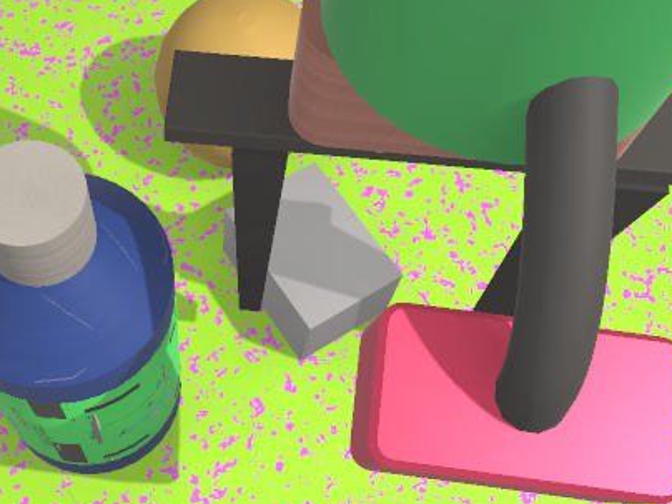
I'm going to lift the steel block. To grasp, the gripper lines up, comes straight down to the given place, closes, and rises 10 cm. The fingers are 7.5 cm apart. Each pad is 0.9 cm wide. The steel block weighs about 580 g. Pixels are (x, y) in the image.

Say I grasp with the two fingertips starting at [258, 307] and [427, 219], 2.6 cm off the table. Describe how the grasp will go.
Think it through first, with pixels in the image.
Way in: clear.
The fingers overlap it by 0.6 cm from their tips.
Width at the pads: 4.1 cm
Once gripped, the pads press on it about 5° from head-on.
Weight: about 580 g
Center of mass: [307, 261], 1.1 cm horizontally from the middle of where it's gripped
The pads can hold that.
Answer: It's held firmly, and lifts cleanly.
